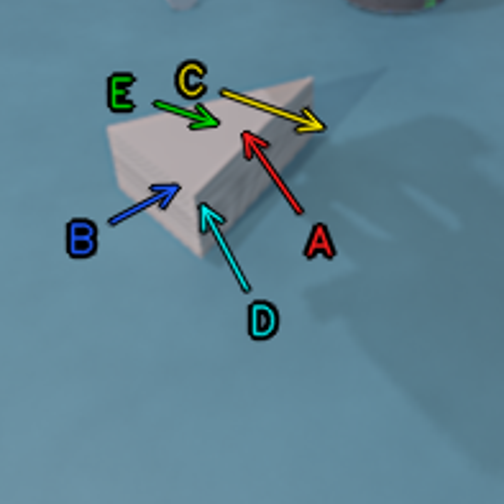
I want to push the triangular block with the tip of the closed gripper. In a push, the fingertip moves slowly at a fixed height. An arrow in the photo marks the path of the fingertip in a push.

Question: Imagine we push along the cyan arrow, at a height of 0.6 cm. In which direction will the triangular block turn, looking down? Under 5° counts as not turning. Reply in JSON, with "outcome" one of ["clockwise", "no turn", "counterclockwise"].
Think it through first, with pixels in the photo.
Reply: The push goes from (246, 289) to (203, 207).
In the photo, it goes mostly up.
The center of mass is at (212, 160). Projected to the push's height, it's at (214, 178).
The push's line passes left of the center of mass.
Pushing up, left of the center of mass, turns it clockwise.
Answer: {"outcome": "clockwise"}
